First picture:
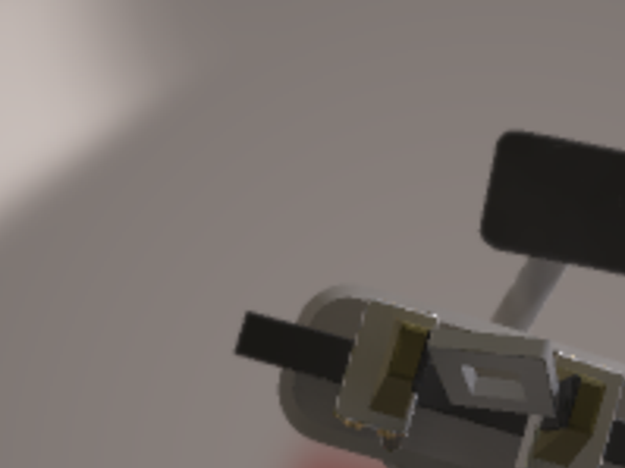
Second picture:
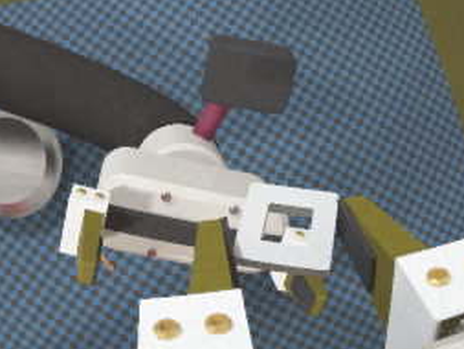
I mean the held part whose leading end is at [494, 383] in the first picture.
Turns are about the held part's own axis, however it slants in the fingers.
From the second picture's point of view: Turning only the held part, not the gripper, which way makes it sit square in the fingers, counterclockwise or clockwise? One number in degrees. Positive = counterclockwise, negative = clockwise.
21
